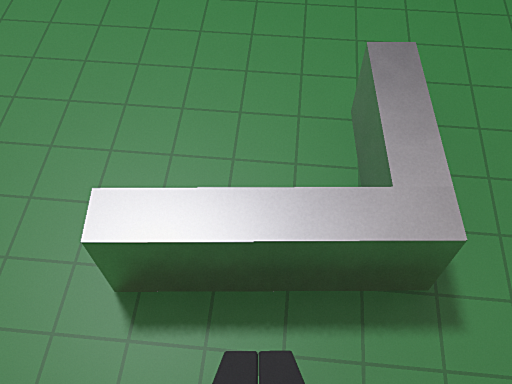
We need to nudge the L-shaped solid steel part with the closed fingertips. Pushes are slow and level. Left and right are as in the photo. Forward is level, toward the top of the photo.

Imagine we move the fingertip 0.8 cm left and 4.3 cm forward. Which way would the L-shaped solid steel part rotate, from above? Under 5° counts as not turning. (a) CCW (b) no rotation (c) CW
c

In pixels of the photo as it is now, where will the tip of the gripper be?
(232, 233)

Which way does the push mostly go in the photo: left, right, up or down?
up
